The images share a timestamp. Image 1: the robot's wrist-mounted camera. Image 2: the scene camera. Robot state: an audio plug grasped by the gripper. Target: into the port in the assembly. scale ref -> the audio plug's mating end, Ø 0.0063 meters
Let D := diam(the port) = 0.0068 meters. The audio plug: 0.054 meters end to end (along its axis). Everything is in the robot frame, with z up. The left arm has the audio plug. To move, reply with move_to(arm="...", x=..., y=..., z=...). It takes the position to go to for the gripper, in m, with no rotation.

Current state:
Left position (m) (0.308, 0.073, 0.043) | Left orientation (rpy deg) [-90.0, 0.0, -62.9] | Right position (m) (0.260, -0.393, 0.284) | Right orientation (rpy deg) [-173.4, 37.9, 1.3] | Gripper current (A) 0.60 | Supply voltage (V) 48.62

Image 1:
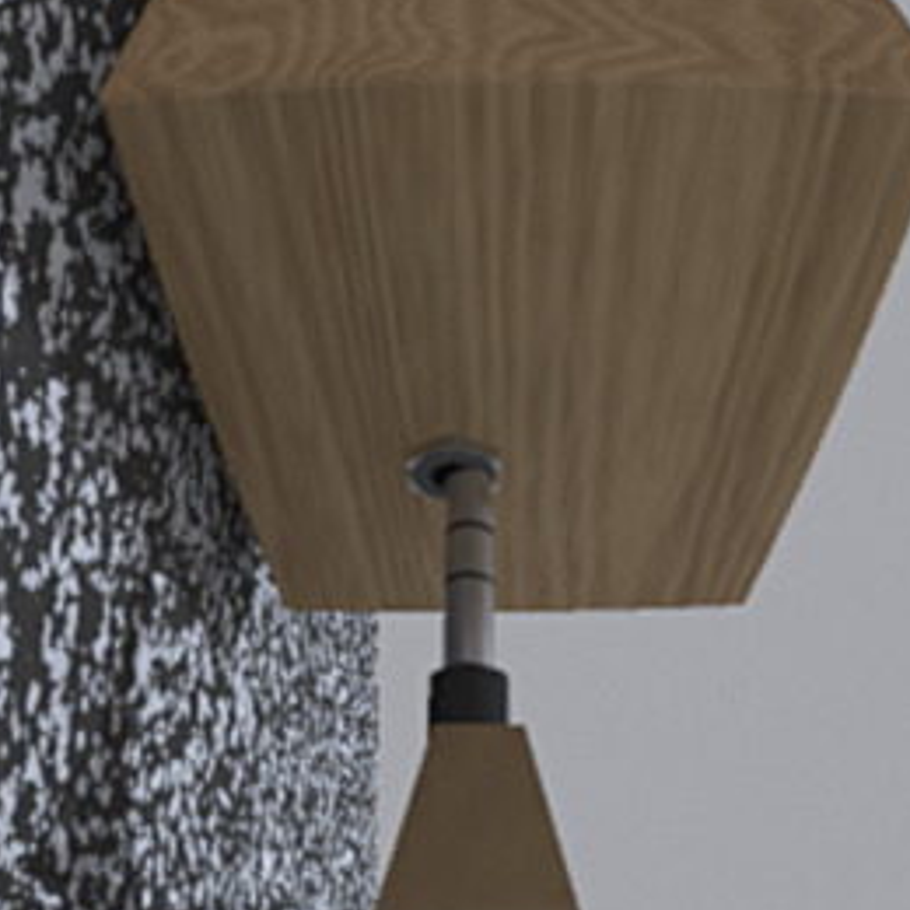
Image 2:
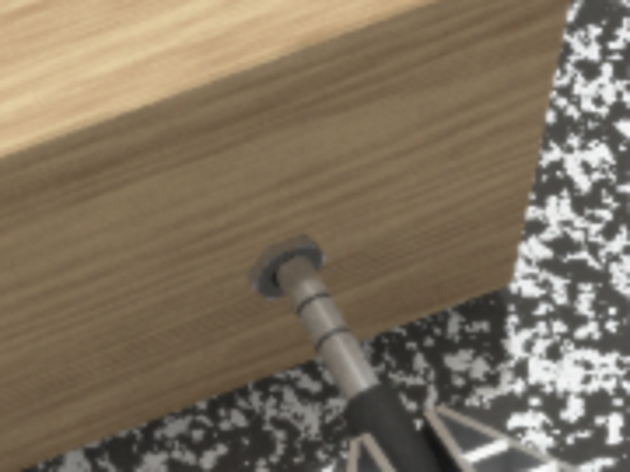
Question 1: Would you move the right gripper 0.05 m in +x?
move_to(arm="right", x=0.310, y=-0.393, z=0.284)
